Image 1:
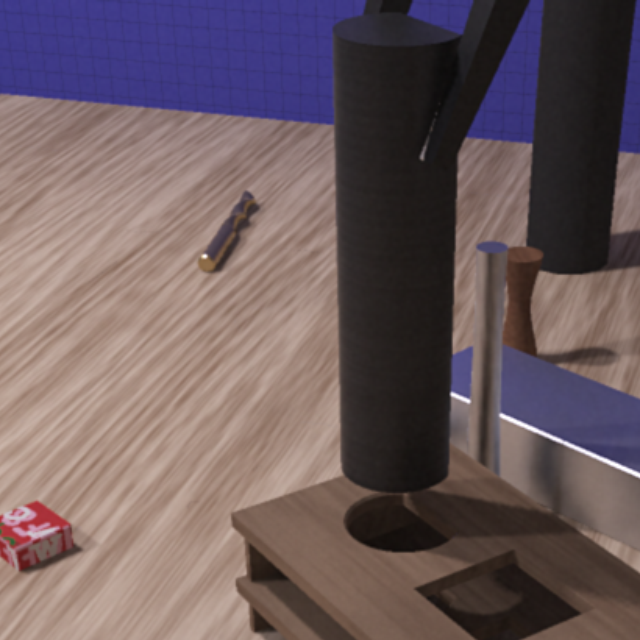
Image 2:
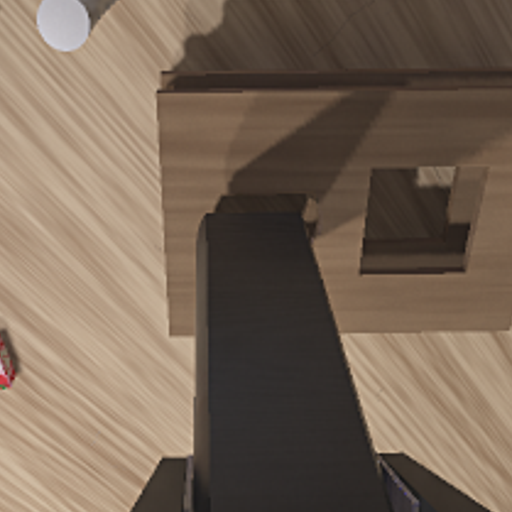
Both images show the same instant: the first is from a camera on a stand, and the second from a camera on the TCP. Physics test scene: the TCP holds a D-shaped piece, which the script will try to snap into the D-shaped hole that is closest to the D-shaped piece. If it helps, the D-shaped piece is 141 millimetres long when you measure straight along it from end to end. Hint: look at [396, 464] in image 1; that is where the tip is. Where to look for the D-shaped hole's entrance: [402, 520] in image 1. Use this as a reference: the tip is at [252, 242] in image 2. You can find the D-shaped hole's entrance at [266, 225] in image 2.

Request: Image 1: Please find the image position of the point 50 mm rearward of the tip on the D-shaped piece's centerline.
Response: [397, 327]
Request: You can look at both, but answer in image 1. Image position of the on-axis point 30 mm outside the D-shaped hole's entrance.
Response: [403, 442]
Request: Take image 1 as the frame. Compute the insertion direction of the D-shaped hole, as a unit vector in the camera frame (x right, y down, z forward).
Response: [0.00, 0.82, 0.58]
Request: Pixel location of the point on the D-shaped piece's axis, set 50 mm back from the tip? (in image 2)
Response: [262, 318]
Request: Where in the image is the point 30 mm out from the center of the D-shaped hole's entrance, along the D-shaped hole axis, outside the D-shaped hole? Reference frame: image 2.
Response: [273, 262]
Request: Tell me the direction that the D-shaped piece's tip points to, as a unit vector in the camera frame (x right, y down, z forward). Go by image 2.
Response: [-0.02, -0.58, 0.82]
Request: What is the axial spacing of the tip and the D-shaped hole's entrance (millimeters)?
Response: 18 mm
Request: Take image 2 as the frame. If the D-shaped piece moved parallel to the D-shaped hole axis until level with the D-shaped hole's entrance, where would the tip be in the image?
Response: [249, 221]
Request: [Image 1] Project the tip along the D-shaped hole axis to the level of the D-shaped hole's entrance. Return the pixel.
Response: [396, 511]
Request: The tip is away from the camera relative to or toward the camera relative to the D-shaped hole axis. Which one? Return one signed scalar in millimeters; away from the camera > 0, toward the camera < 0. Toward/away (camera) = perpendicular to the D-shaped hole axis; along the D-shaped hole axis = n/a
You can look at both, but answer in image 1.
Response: 6
